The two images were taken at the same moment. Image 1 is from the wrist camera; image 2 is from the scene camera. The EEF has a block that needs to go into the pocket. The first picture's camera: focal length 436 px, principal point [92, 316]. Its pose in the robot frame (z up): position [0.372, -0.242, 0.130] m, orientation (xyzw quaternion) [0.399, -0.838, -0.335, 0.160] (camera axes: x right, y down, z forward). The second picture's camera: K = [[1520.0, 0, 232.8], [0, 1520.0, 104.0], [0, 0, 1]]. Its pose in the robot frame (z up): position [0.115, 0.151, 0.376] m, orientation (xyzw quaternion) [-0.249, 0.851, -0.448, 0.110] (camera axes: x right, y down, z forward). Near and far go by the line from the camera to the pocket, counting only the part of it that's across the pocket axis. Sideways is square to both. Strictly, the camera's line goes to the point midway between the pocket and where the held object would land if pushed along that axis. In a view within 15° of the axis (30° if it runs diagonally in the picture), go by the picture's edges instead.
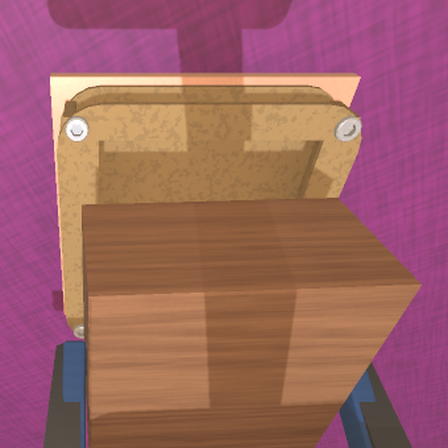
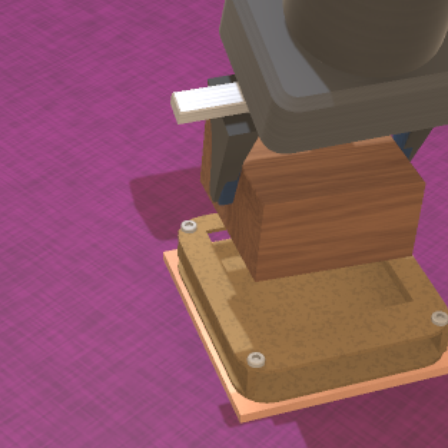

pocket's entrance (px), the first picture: [193, 235]
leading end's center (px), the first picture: [190, 298]
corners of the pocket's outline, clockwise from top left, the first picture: [99, 140], [324, 140], [263, 306], [97, 306]
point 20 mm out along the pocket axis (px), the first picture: [206, 277]
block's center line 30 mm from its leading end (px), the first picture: [221, 390]
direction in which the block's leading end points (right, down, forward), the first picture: [-0.05, -0.68, 0.73]
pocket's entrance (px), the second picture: [307, 265]
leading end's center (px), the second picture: [303, 218]
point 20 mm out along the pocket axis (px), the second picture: [310, 221]
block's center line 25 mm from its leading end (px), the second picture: [311, 159]
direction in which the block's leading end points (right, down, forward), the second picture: [-0.08, 0.83, 0.55]
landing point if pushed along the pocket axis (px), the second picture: [298, 272]
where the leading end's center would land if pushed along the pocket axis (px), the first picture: [177, 244]

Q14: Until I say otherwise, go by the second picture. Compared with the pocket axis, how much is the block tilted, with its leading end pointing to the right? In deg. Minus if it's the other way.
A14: -3

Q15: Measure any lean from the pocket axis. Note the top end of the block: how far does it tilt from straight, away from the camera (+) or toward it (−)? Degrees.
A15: 2°

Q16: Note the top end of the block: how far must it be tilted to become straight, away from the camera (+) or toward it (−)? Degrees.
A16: -2°

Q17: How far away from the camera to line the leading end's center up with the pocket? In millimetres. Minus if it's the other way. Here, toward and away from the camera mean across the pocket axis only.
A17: 4.6

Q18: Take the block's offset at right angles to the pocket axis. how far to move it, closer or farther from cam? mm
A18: farther, 4.6 mm

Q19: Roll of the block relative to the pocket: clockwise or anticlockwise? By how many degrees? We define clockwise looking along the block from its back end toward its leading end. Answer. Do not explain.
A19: 0 deg

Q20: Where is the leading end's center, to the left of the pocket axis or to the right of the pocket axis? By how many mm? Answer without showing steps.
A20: left, 2.7 mm
